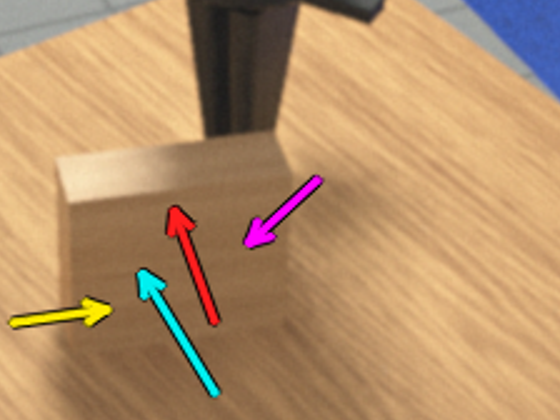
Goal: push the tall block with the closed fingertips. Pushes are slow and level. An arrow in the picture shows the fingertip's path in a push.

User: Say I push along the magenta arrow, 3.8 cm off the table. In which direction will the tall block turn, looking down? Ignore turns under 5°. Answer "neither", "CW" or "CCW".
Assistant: CW
